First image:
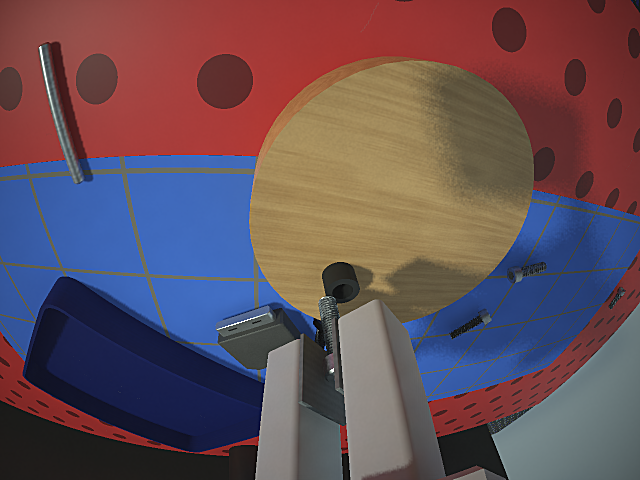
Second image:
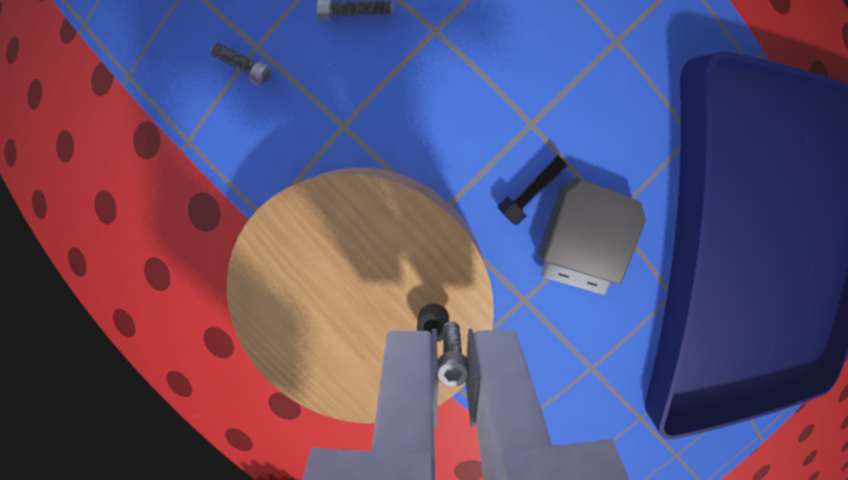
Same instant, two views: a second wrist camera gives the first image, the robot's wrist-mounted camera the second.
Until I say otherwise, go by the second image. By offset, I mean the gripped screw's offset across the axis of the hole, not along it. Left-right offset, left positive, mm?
-6.3 mm

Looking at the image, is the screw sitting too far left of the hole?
No

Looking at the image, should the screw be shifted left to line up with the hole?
Yes
